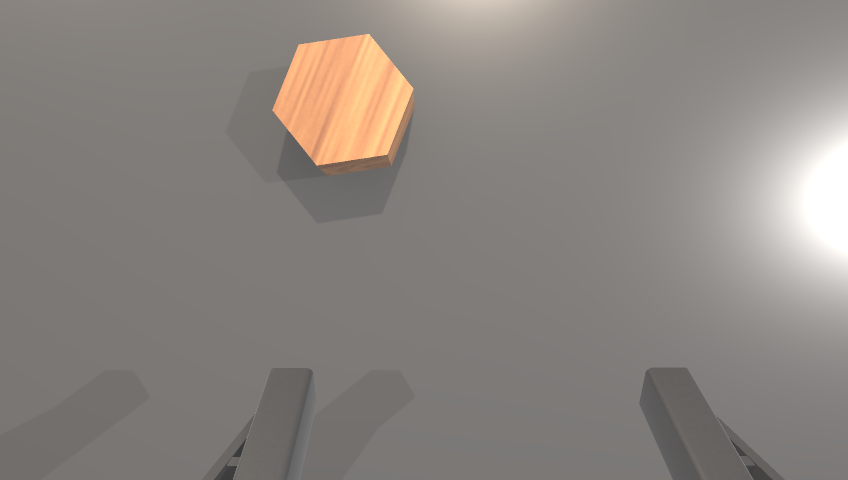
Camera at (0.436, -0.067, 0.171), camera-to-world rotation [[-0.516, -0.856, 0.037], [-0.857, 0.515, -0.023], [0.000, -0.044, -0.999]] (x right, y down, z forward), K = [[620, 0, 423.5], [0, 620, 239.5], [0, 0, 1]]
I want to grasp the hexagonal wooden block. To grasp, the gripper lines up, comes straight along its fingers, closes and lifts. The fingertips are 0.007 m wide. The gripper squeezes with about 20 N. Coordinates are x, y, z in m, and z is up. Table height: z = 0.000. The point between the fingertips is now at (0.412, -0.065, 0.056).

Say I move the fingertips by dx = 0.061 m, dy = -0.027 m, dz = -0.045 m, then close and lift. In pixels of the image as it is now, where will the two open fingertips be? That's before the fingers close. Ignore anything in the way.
(315, 100) and (544, 100)

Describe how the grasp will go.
A finger hits the hexagonal wooden block on the way in.

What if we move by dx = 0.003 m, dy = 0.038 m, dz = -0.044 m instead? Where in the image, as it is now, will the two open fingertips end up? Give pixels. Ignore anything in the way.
(211, 419) and (447, 419)

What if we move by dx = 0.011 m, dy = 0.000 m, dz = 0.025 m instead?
(245, 354) and (662, 354)
